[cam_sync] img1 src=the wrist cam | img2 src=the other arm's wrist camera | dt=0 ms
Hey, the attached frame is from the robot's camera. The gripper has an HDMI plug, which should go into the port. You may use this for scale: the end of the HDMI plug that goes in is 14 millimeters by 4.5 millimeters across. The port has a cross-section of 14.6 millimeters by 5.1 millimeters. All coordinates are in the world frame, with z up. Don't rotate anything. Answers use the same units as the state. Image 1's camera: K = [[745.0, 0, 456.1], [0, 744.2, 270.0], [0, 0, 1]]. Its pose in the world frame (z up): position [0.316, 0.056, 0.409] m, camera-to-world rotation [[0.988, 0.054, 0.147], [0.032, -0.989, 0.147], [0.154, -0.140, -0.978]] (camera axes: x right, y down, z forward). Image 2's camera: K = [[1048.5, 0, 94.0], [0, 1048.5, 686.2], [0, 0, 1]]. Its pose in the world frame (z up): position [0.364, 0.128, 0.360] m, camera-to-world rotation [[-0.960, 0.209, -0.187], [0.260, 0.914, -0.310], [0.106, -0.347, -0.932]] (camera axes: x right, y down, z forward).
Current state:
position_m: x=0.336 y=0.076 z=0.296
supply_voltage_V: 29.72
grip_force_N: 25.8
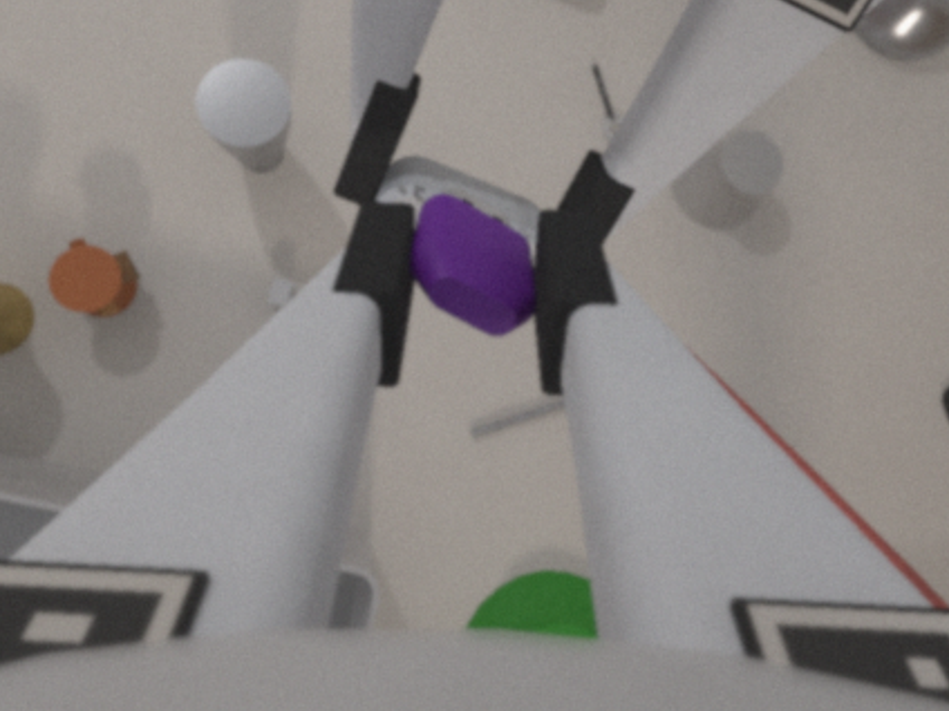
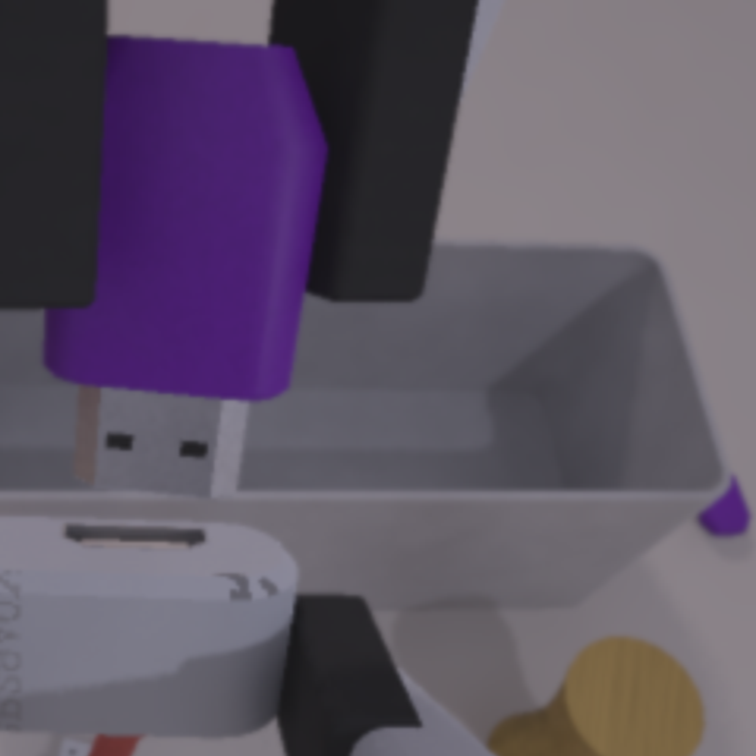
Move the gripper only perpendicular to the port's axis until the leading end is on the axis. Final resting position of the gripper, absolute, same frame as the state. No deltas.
x=0.332 y=0.064 z=0.287
